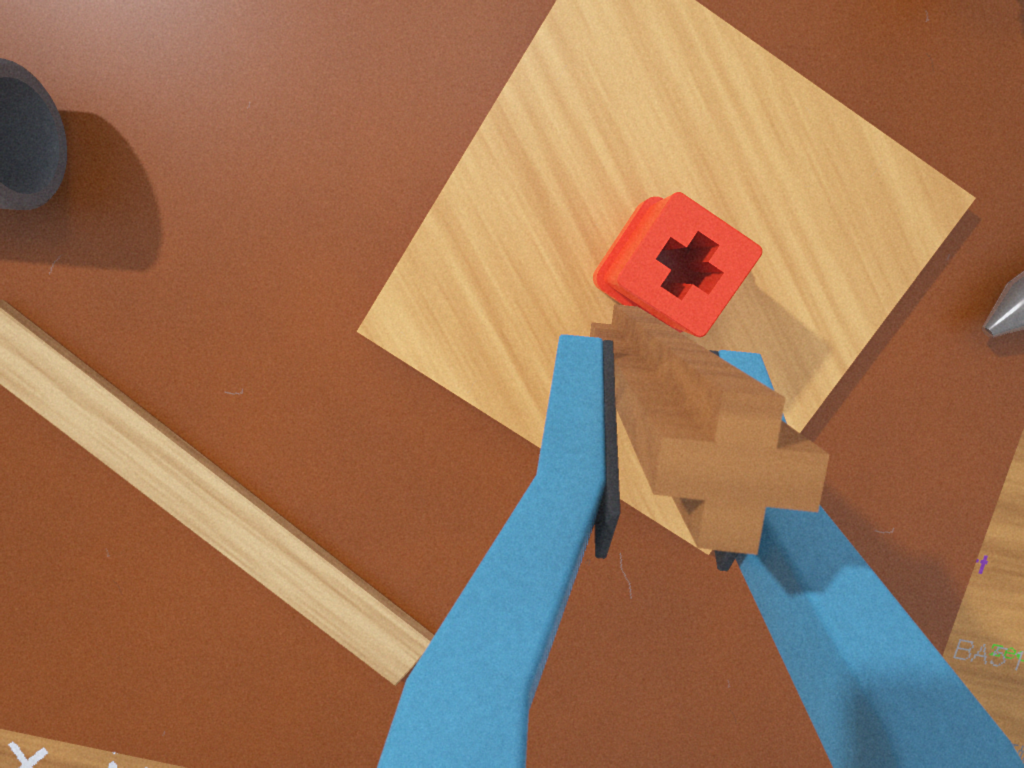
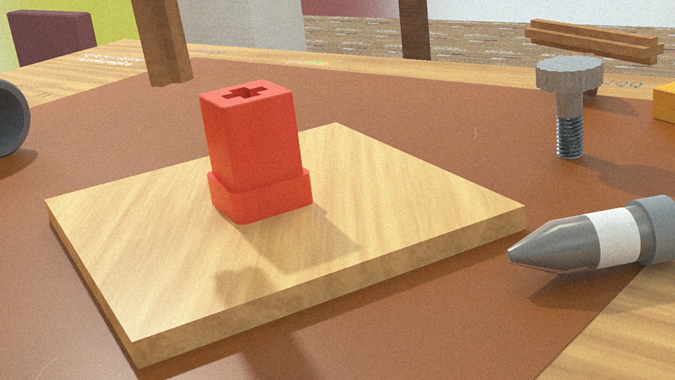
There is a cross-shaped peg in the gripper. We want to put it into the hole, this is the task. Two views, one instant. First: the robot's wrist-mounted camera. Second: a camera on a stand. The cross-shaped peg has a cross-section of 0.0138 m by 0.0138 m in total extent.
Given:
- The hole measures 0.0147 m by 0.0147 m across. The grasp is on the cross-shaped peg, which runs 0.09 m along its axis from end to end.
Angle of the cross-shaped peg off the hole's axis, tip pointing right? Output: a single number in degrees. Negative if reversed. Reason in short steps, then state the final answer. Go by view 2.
Tip at (172, 80)
20 mm back along its center line: (158, 17)
If it were straight, that would be at (160, 17)
The difference has a component of 2.3 px left
At about 3.28 px/mm, that's 2.3 / 3.28 = 0.7 mm
Its back end leans asin(0.7 / 20) = 2° that way, so its tip points right
Answer: 2
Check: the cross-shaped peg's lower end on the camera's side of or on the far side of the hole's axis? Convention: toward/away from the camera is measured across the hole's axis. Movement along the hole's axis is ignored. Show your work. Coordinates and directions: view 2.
View 2: tip at (172, 80), hole at (244, 92)
View 1: tip at (621, 337), hole at (689, 265)
Let g be the gap along the axis, d the offset away from view 2's camera, and s the offset to the right in view 2
s ≈ -22.1 mm
In view 2 it looks 7.0 mm out along the axis: 0.97 g + 0.24 d + 0.01 s = 7.0
In view 1 it looks 15.0 mm across the axis (down is positive): -0.79 d - 0.62 s = 15.0
Solving: g = 7.9 mm, d = -1.6 mm
Answer: camera's side
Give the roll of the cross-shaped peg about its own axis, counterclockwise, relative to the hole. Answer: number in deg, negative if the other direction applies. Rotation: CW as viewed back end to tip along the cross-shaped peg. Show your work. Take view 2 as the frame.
Across its tip, its midline runs from (156, 86) to (187, 74)
Matched to the hole, that would run from (151, 85) to (192, 75)
So it's rolled about 27° counterclockwise
Answer: 27
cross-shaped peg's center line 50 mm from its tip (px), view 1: (659, 381)
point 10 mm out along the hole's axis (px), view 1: (701, 265)
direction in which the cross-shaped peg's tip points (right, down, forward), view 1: [0.05, -0.19, 0.98]
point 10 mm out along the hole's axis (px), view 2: (239, 62)
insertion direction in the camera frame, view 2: [0.11, 0.92, 0.37]
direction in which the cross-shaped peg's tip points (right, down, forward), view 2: [0.14, 0.92, 0.37]
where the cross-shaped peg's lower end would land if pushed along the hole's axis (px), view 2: (176, 104)
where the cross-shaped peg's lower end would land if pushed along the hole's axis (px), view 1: (617, 333)
